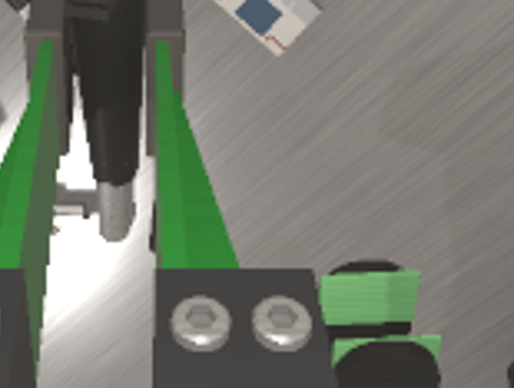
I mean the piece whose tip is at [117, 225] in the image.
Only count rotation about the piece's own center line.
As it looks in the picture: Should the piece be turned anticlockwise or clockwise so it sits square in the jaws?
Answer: Anticlockwise
